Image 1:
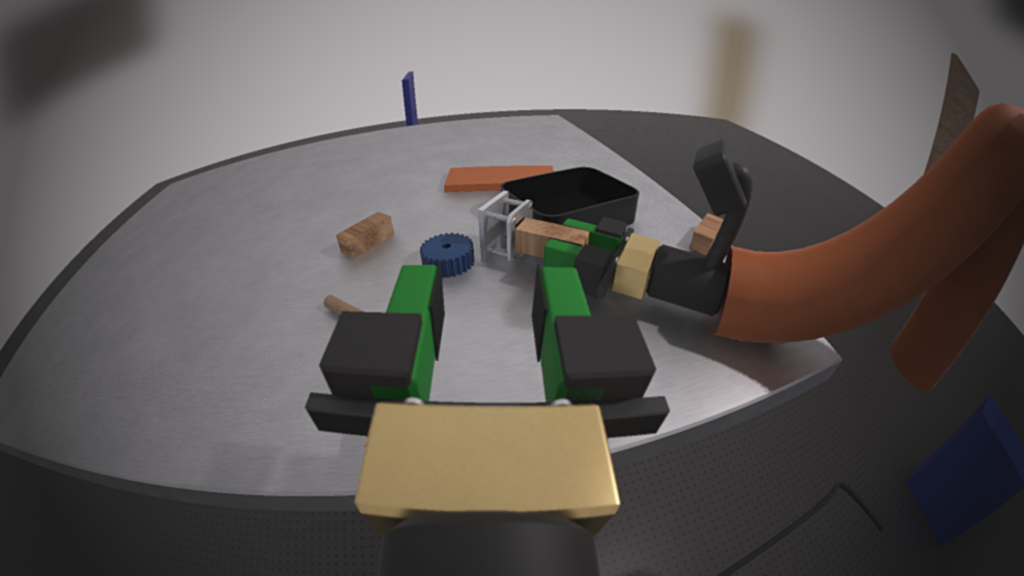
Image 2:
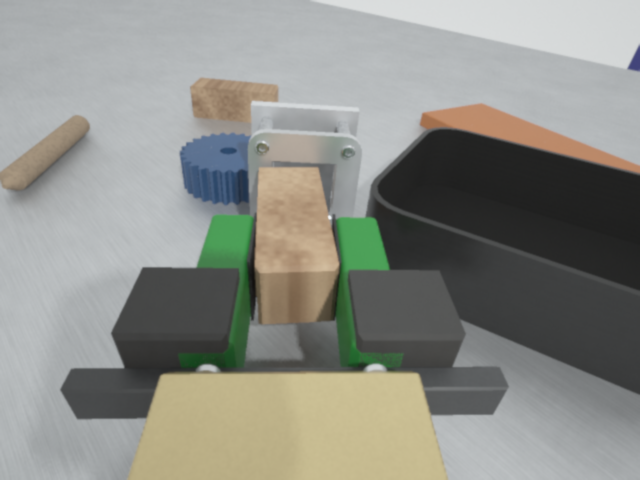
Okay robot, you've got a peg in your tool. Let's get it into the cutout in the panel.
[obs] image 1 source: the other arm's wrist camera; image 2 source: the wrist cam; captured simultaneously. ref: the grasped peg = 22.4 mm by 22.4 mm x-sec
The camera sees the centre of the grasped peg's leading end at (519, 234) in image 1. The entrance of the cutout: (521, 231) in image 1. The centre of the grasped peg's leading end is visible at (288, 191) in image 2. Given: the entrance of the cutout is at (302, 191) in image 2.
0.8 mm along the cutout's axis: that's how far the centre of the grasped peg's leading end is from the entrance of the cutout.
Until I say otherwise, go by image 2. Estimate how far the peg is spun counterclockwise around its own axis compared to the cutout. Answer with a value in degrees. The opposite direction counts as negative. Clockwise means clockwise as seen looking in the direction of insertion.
1
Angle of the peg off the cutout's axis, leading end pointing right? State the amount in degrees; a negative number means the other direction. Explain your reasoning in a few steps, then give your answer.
Leading end at (288, 191)
50 mm back along its center line: (295, 275)
If it were straight, that would be at (284, 275)
The difference has a component of 10.5 px right
At about 3.35 px/mm, that's 10.5 / 3.35 = 3.1 mm
Its back end leans asin(3.1 / 50) = 4° that way, so its leading end points left
Answer: -4
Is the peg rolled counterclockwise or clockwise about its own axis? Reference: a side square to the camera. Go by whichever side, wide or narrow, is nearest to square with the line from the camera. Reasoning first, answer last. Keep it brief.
Across its leading end, its midline runs from (263, 191) to (313, 191)
Square to the camera, that would run from (263, 193) to (313, 189)
So it's rolled about 4° clockwise
Answer: clockwise
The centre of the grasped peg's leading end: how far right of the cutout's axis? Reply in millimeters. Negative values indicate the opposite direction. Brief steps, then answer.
Leading end at (288, 191), cutout at (302, 191)
Gap along the axis ≈ 0.8 mm
Pushed straight in, it lands at (288, 190)
Its miss has a component of 14.3 px left
Scale that way ≈ 2.5 px/mm
Offset = 14.3 / 2.5 = 5.7 mm
Answer: -5.7
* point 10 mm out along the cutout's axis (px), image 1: (531, 233)
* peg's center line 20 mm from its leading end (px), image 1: (540, 238)
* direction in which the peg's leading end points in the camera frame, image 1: [-0.91, -0.25, 0.33]
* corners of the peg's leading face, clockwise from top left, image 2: (262, 168), (314, 168), (312, 212), (264, 213)
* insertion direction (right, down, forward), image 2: [-0.04, -0.60, 0.80]
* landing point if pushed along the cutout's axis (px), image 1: (518, 233)
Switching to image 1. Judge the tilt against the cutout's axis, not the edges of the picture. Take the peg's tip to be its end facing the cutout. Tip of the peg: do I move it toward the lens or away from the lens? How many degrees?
Away from the lens, 3°
